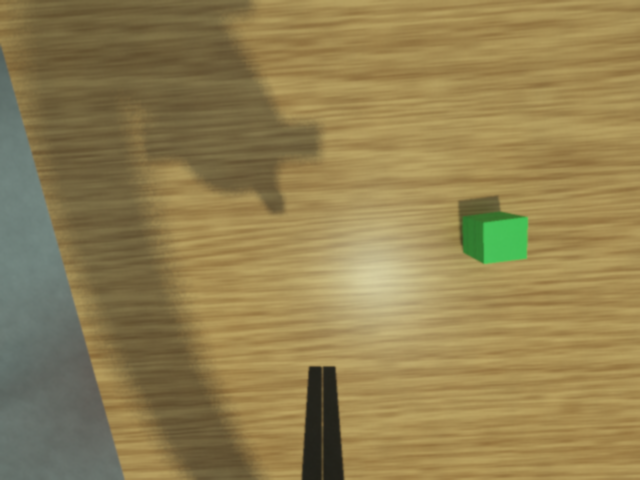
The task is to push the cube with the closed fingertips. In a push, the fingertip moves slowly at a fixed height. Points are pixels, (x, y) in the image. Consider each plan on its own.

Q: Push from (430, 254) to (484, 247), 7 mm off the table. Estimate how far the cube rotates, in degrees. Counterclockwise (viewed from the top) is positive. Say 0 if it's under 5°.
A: 33

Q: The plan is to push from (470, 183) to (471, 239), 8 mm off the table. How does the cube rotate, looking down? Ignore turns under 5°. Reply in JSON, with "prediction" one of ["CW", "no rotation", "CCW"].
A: {"prediction": "CCW"}

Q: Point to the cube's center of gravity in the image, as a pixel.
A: (492, 236)

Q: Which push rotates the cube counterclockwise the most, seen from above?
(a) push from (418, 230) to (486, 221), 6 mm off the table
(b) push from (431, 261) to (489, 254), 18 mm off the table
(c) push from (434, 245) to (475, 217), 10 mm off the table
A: (b)

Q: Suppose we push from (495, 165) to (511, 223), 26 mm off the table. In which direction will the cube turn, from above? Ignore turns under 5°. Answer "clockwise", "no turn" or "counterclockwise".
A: clockwise

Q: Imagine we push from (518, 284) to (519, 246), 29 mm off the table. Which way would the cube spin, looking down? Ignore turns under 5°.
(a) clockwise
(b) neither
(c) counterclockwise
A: c
